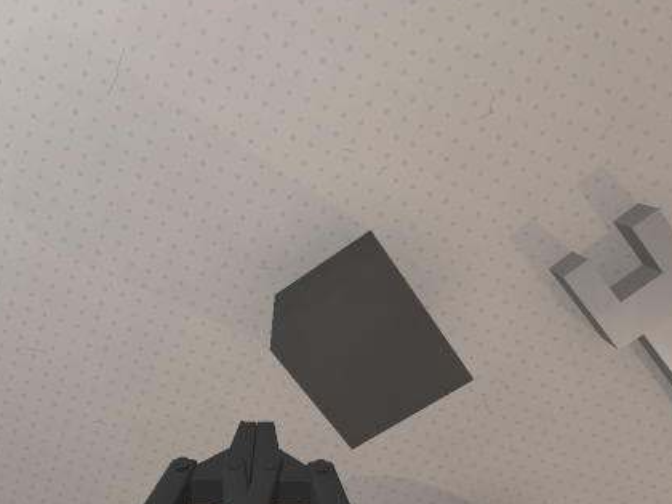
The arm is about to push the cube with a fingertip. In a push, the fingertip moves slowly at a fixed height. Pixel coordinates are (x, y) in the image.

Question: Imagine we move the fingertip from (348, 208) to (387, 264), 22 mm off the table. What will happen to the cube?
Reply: It slides, and turns clockwise by about 20° (seen from above).
